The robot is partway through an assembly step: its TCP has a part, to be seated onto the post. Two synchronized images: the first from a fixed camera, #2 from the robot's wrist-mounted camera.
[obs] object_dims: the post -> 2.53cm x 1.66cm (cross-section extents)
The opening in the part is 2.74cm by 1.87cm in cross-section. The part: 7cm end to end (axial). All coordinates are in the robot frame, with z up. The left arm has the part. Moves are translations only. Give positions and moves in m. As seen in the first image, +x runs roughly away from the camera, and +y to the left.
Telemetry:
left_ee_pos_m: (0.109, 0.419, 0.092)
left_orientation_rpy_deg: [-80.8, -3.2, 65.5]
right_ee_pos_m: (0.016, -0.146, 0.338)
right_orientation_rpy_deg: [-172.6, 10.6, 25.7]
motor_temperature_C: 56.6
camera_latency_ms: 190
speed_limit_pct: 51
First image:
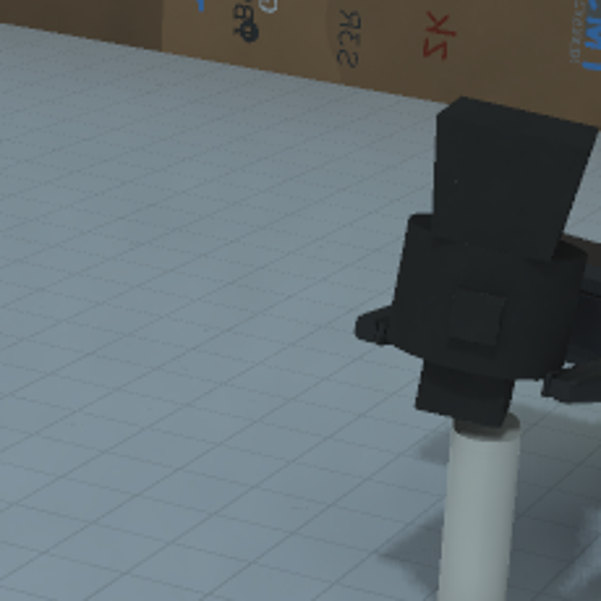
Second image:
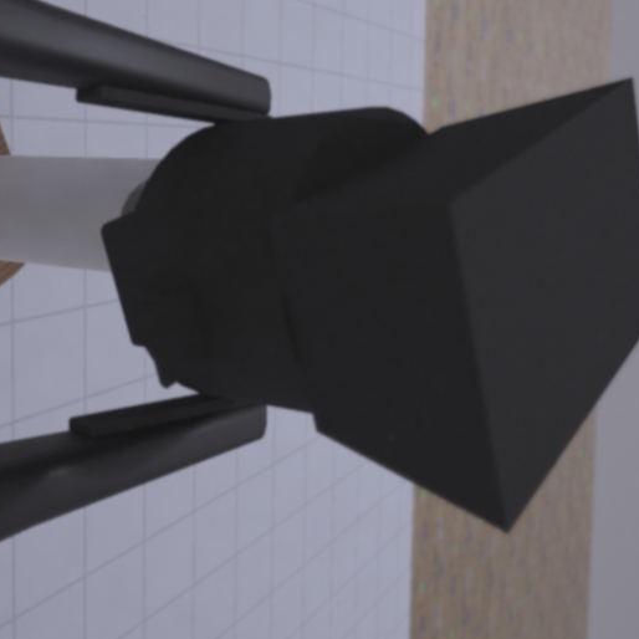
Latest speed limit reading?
51%
